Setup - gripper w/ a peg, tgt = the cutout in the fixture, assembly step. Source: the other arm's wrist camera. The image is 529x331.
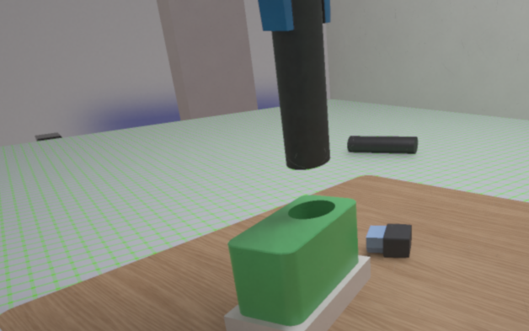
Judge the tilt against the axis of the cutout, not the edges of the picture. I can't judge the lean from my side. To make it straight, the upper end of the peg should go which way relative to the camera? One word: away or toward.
away
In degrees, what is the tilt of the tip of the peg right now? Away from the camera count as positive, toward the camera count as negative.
+5.4°
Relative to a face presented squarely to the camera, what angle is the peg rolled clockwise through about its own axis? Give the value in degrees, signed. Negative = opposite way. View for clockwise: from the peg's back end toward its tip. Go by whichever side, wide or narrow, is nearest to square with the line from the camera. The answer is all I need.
+29.7
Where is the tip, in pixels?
[308, 160]
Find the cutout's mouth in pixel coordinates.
[311, 209]
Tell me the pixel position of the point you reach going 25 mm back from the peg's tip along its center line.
[304, 112]
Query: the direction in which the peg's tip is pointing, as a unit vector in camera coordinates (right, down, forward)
[0.04, 0.86, 0.52]
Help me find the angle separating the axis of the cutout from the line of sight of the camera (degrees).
70.7
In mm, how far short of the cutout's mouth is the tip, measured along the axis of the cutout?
27.6 mm
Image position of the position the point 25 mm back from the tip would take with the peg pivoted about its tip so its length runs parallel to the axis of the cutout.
[304, 111]
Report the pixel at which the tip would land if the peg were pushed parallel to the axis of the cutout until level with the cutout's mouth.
[312, 210]
